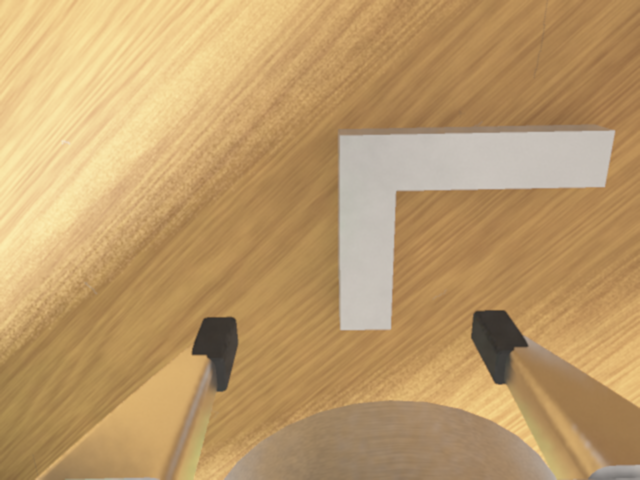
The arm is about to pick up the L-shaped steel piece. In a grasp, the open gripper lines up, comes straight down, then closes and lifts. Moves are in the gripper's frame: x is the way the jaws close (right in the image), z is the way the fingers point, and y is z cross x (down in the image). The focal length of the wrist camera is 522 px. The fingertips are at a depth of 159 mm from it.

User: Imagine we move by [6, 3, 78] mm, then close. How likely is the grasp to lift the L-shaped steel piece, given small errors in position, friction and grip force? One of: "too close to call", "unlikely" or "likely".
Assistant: unlikely

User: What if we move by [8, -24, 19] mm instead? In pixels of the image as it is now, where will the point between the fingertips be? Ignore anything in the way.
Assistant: [374, 231]

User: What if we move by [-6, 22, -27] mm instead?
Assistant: [340, 450]

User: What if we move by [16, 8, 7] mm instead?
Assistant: [403, 336]
